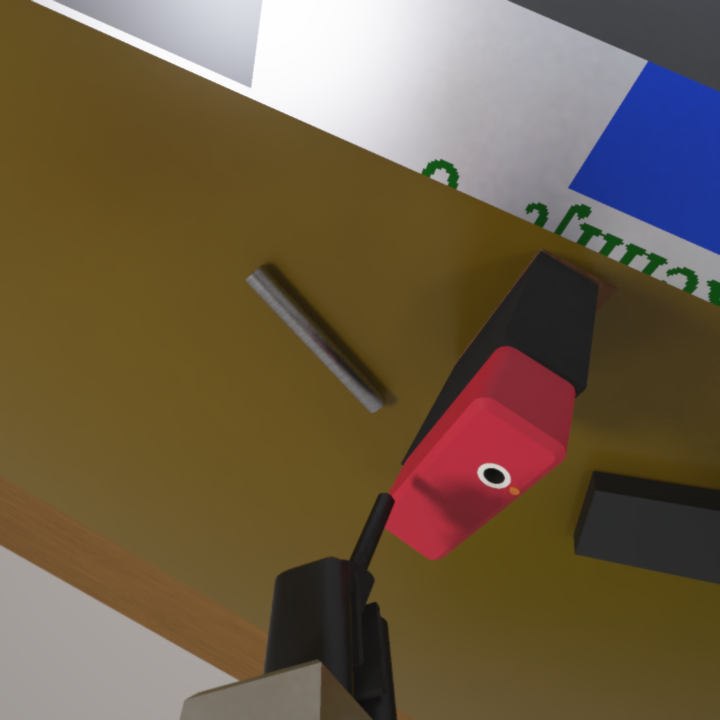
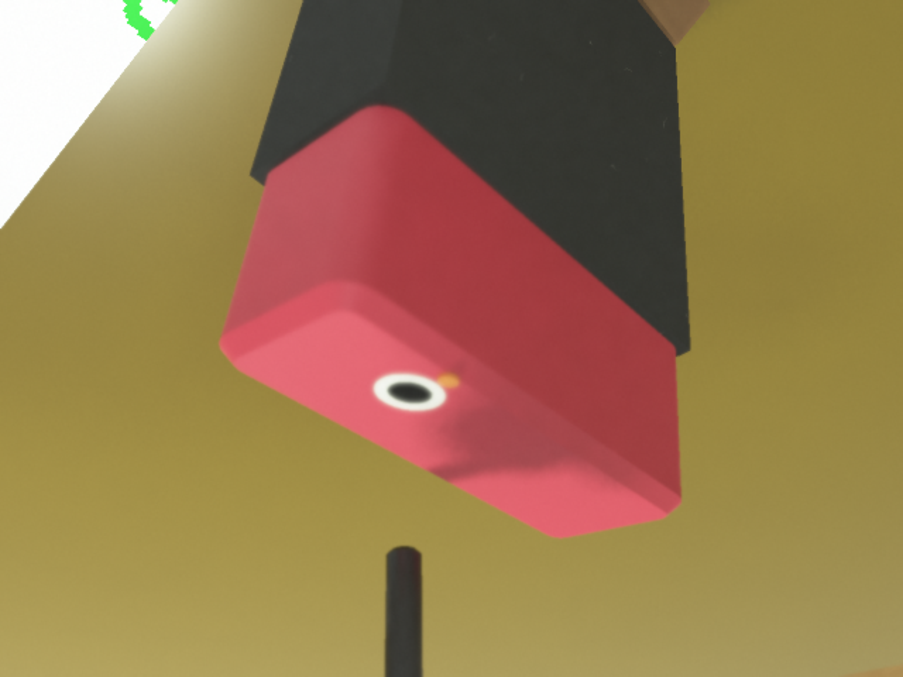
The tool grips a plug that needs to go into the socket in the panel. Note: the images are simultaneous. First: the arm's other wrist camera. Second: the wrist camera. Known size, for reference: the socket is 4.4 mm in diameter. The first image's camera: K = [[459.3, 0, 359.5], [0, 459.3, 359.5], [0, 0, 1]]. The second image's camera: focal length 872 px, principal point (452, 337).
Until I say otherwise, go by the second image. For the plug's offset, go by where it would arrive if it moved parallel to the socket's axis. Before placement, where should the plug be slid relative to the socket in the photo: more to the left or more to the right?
It should be slid more to the left.

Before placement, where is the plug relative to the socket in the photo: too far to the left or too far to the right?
It's too far to the right.

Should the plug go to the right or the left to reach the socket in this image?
The left

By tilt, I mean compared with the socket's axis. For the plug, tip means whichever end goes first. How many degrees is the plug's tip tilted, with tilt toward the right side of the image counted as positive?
-7°

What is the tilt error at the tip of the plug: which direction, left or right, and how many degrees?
Left, 7°

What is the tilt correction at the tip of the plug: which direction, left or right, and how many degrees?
Right, 7°

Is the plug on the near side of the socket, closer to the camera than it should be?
No

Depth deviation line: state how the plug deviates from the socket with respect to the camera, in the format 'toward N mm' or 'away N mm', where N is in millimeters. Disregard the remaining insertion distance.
away 22.0 mm

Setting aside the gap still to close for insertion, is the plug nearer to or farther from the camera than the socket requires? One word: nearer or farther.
farther
